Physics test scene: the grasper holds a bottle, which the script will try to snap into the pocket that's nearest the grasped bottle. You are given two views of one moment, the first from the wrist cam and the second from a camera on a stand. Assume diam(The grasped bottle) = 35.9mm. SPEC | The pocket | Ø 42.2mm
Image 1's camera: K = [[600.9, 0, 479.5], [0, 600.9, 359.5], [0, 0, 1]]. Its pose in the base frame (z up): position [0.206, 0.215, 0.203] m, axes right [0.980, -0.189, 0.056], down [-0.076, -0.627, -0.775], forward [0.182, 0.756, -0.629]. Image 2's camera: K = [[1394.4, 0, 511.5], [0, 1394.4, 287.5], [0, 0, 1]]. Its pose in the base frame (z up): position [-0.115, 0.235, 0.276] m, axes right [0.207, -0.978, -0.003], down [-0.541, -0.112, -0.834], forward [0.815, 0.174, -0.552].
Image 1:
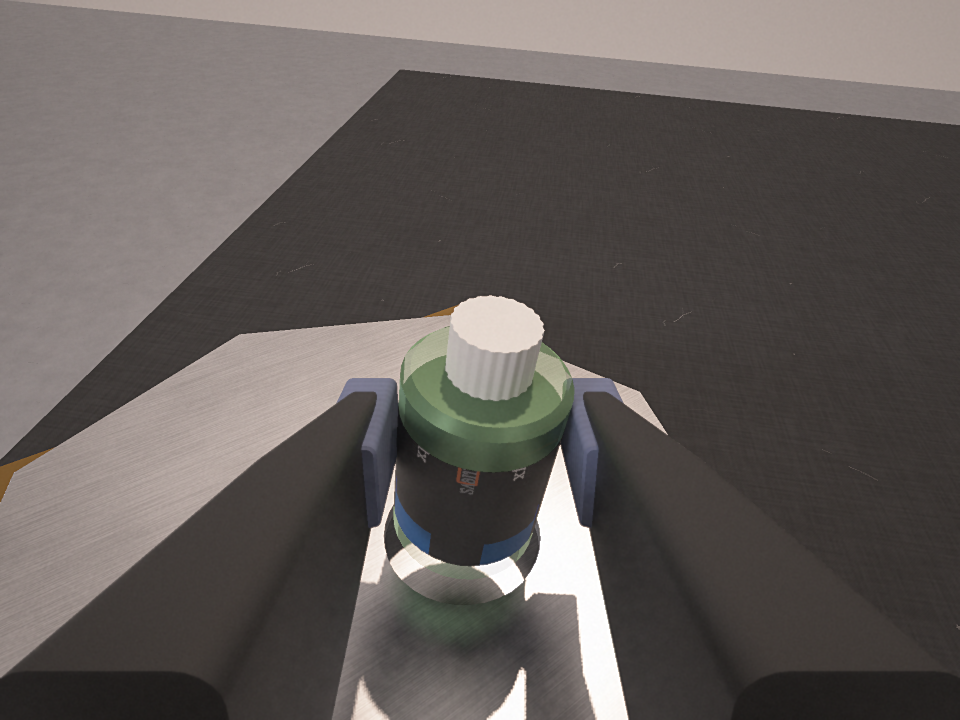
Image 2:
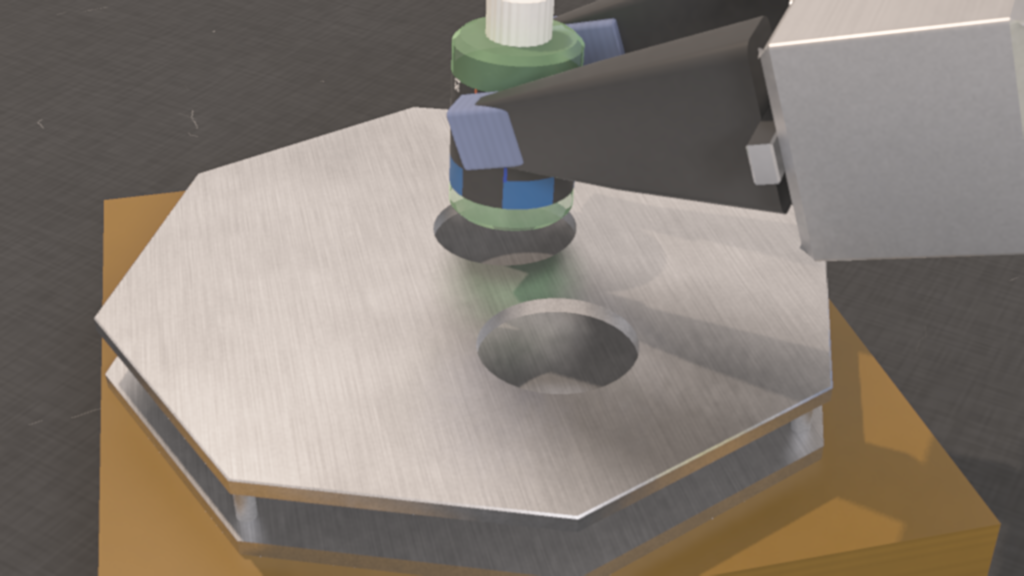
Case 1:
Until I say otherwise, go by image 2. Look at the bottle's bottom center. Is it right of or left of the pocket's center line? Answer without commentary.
Right
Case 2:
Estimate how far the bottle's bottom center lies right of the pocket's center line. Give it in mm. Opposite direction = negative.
1.7
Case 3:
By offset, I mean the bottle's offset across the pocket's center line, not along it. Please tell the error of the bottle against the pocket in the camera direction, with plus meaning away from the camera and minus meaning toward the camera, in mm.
-0.9 mm
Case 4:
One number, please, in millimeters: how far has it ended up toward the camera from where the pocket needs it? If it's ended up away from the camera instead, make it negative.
+0.9 mm
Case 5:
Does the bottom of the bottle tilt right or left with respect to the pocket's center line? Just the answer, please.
Left
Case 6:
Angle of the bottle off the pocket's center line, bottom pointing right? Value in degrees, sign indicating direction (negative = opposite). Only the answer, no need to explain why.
-3
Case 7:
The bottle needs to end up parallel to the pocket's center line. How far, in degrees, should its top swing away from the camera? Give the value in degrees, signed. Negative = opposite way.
-3
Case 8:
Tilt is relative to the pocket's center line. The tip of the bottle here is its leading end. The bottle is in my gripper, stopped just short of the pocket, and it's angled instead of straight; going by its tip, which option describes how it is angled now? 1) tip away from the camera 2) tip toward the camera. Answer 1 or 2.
2
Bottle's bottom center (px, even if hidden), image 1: x=463, y=519
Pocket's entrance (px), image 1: x=462, y=531
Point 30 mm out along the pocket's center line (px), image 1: x=467, y=455
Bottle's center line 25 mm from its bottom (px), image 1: x=474, y=455
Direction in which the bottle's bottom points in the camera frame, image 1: [-0.12, 0.76, 0.64]
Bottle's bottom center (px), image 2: x=510, y=204
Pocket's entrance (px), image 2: x=505, y=226
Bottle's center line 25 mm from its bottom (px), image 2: x=514, y=125
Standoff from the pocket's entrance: 7.9 mm
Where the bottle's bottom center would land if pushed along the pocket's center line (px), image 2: x=510, y=228
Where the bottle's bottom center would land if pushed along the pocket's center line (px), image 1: x=462, y=537
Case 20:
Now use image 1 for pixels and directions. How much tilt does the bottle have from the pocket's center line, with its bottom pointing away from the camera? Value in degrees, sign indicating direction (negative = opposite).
1
